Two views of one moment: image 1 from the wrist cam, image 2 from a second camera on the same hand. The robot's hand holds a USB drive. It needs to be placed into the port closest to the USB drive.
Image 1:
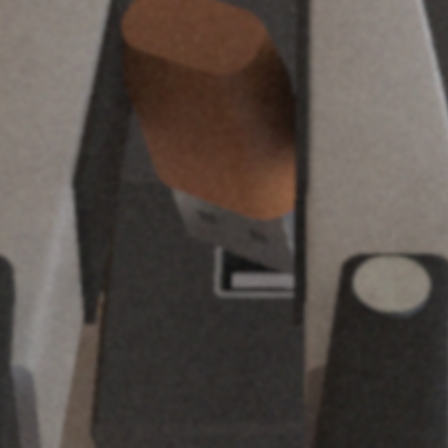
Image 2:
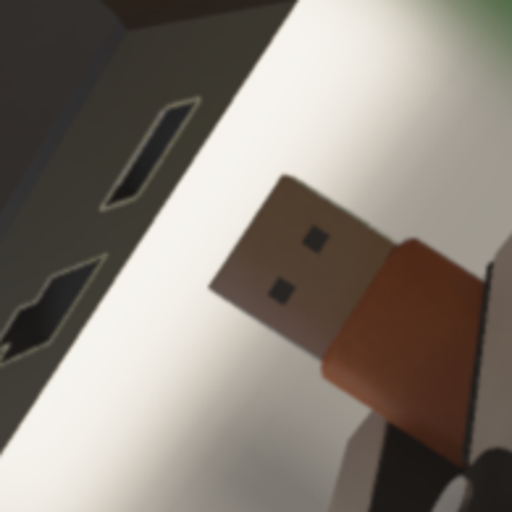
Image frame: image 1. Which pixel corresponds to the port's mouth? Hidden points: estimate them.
(280, 269)
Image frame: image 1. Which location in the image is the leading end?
(253, 237)
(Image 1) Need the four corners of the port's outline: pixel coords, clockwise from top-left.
(221, 246), (340, 246), (340, 292), (219, 292)
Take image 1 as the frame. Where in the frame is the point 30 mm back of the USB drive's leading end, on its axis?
(198, 50)
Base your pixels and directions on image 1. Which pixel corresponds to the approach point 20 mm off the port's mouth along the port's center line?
(278, 187)
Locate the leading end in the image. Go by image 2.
(250, 230)
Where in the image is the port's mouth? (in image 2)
(150, 153)
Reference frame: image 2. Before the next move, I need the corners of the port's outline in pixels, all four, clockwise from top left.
(165, 108), (198, 99), (136, 196), (102, 207)
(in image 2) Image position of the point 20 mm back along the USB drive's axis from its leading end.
(441, 353)
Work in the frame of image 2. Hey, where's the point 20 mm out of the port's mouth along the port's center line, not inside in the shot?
(308, 301)
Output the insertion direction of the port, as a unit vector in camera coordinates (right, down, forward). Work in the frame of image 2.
[-0.74, -0.66, 0.12]
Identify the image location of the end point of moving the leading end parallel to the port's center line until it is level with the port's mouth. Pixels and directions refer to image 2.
(150, 137)
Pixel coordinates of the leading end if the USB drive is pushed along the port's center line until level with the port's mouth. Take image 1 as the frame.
(256, 285)
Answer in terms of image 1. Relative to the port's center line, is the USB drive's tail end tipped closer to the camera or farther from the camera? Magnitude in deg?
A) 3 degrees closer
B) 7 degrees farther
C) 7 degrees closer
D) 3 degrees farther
B
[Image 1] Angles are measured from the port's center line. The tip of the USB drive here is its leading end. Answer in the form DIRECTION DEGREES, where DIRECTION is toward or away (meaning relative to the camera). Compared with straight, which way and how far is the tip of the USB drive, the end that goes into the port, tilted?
toward 7
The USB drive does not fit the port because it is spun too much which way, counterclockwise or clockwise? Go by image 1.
clockwise
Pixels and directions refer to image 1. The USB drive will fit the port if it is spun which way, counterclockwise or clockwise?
counterclockwise
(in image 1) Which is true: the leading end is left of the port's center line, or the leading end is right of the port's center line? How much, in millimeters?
left, 3 mm
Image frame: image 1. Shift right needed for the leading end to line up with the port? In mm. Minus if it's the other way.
3
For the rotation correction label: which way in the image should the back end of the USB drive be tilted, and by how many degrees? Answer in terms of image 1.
Right, 7°
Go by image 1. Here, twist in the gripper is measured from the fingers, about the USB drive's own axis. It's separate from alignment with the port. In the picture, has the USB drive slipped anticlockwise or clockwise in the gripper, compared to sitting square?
clockwise
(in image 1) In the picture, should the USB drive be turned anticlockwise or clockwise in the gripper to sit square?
anticlockwise
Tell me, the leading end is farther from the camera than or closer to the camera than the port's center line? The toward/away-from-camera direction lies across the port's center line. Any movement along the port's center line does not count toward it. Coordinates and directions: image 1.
closer
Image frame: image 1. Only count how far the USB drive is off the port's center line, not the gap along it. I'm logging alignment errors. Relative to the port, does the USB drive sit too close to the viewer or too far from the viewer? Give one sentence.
It sits too close to the viewer.
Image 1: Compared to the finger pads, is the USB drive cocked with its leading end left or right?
right
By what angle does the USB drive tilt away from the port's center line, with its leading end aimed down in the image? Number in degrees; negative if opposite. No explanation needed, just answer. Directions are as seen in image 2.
10
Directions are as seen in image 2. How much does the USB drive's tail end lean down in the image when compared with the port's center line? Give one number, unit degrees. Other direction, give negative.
-10
